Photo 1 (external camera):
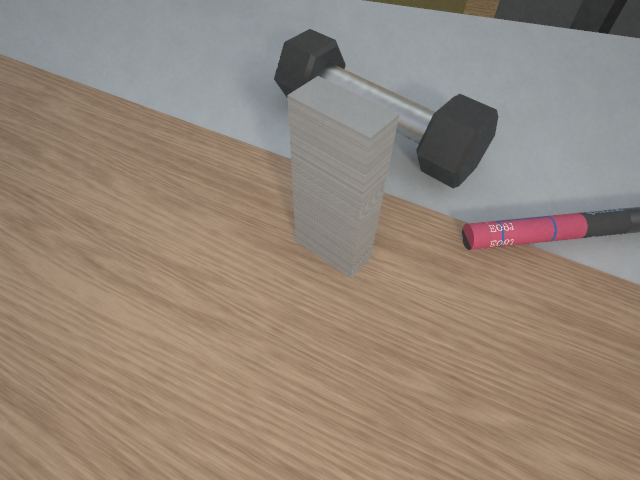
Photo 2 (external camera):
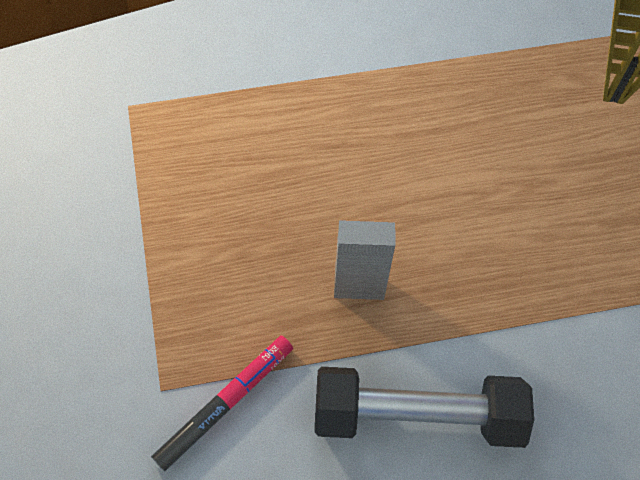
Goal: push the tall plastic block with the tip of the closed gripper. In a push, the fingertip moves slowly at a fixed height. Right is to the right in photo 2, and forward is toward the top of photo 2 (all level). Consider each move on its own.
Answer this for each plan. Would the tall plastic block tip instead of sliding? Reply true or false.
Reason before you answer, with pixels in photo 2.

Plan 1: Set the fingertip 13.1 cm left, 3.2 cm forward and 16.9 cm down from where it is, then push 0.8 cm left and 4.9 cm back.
Center of mass: (362, 262)
Path: (372, 196) to (363, 251)
The push is 9.4 cm up, and the edge of the base is 1.0 cm past the center of mass.
Tipping takes table friction over about 0.1, and most tables have more.
Answer: true

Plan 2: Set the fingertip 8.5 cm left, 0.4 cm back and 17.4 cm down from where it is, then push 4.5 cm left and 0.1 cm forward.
Center of mass: (362, 262)
Path: (432, 239) to (374, 237)
The push is 8.9 cm up, and the edge of the base is 2.2 cm past the center of mass.
Tipping takes table friction over about 0.2, and most tables have more.
Answer: true
